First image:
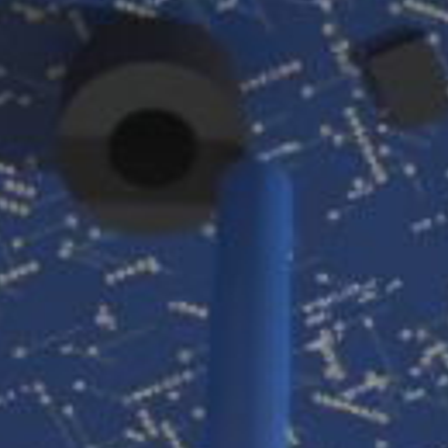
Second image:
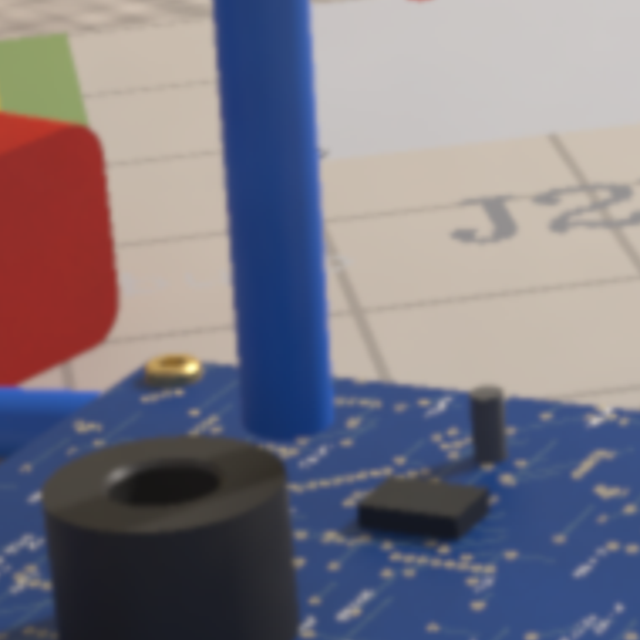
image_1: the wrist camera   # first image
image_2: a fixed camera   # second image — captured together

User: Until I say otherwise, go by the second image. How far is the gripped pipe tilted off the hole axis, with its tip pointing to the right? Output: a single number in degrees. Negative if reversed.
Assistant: -1
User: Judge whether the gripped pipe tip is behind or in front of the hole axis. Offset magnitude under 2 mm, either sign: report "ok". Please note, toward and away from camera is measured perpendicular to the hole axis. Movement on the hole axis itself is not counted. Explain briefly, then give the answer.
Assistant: The second image: tip at [287, 418], hole at [163, 482]
The first image: tip at [254, 188], hole at [151, 151]
Let g be the gap along the axis, d the offset away from the second image's camera, and s the offset to the right in the second image
s ≈ 10.3 mm
In the second image it looks 3.9 mm out along the axis: 0.92 g + 0.38 d - 0.01 s = 3.9
In the first image it looks 3.5 mm out along the axis: 0.41 g - 0.77 d + 0.48 s = 3.5
Solving: g = 2.9 mm, d = 3.4 mm
=> behind
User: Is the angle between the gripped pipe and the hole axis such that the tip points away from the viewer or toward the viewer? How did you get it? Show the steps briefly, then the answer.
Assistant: If it were straight, the gripped pipe would be seen about 68° from end-on
It's seen about 62° from end-on
Its rear end leans 68 - 62 = 6° toward the viewer, so its tip points away from the viewer
=> away
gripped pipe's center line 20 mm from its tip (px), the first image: [250, 298]
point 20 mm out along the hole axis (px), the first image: [149, 238]
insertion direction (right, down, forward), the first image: [-0.12, -0.42, 0.90]
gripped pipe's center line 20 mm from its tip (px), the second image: [273, 189]
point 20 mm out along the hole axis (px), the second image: [138, 242]
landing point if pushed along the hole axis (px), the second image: [290, 452]
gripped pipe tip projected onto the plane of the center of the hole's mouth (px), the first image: [254, 176]
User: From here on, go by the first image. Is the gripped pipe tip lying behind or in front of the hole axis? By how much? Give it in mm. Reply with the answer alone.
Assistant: 3.0 mm behind
